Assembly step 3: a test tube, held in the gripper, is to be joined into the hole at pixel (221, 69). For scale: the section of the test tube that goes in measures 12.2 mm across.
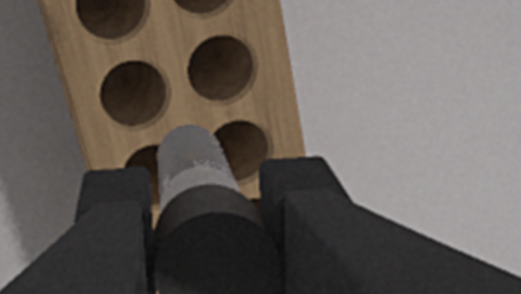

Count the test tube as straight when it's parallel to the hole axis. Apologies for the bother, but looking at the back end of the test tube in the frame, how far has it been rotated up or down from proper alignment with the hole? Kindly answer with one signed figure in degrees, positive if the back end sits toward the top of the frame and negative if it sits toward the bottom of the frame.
+9°

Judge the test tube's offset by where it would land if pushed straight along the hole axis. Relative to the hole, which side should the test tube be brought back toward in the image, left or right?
Right

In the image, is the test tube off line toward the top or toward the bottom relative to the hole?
Toward the bottom

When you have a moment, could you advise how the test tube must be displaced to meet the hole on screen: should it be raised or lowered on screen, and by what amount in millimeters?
Raised, 6.8 mm

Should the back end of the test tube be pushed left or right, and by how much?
Right, 10°

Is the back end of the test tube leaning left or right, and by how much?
Left, 10°

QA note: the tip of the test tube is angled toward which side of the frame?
Right
